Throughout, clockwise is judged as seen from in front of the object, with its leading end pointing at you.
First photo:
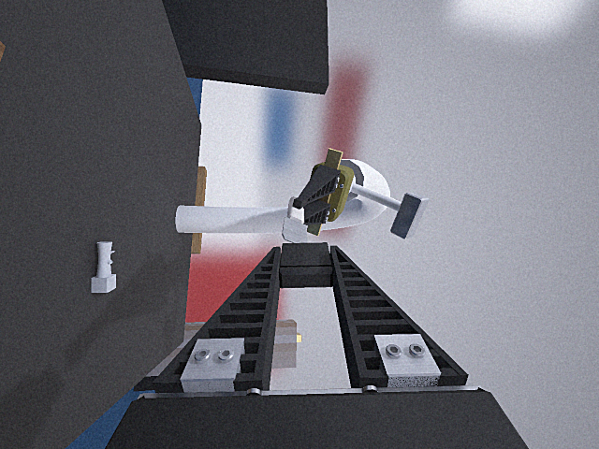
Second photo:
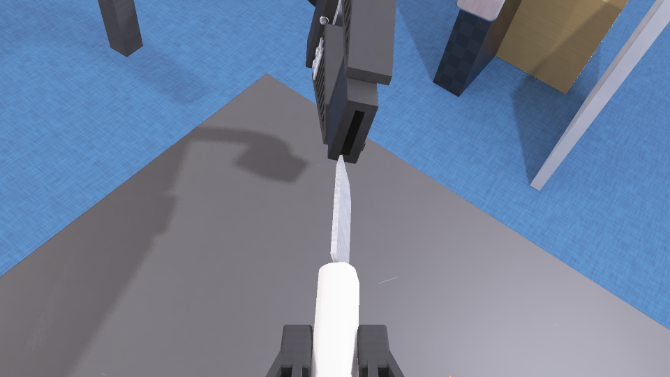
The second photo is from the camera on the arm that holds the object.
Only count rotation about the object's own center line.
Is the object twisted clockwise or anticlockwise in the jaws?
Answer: clockwise
